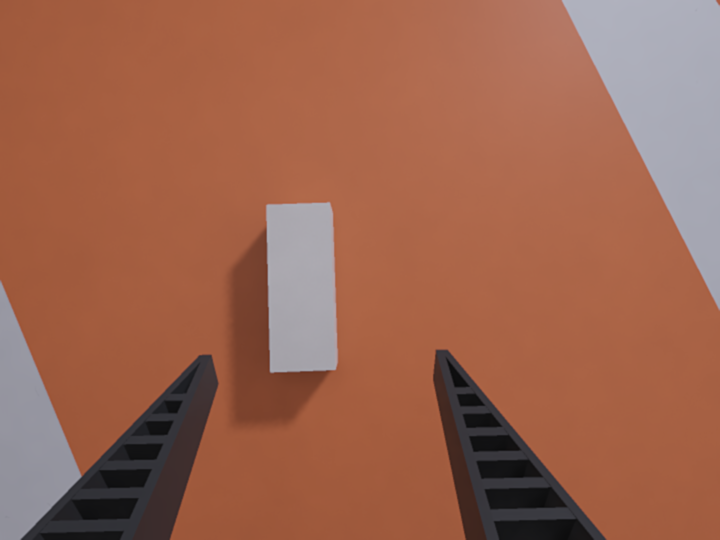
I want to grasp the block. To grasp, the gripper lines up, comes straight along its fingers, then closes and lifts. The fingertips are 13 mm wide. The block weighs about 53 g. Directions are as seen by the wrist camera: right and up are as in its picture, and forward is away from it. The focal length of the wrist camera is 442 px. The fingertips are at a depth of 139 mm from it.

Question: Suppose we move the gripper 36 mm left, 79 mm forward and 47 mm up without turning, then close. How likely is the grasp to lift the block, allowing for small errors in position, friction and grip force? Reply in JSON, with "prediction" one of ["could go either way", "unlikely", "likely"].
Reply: {"prediction": "could go either way"}

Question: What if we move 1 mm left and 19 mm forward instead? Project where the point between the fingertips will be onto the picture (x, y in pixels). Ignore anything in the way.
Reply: (327, 355)

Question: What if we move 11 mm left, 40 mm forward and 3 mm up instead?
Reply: (305, 337)

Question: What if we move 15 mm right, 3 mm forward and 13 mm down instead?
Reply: (373, 405)

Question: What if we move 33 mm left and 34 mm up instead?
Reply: (221, 257)

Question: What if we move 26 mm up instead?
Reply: (325, 284)

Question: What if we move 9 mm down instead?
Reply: (325, 394)
